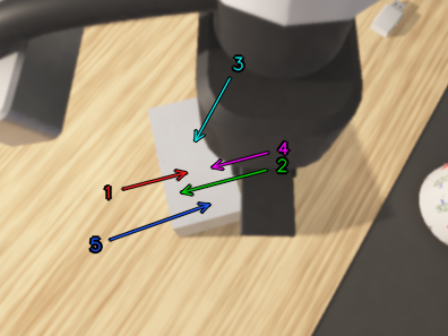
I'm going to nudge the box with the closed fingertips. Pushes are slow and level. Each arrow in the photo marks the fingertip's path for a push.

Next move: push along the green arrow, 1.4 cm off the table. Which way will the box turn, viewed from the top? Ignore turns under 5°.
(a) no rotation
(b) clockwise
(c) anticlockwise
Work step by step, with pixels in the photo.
The push goes from [266, 170] to [182, 192].
In the photo, it goes mostly left.
The center of mass is at [195, 166]. Projected to the push's height, it's at [196, 170].
The push's line passes below the center of mass.
Pushing left, below the center of mass, turns it clockwise.
Answer: b
